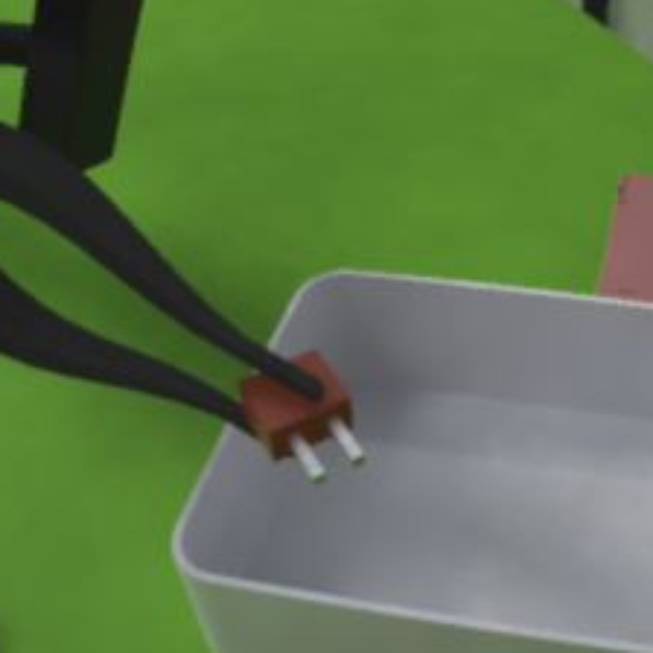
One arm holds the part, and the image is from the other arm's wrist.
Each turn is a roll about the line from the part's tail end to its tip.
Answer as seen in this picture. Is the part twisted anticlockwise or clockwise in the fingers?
Anticlockwise
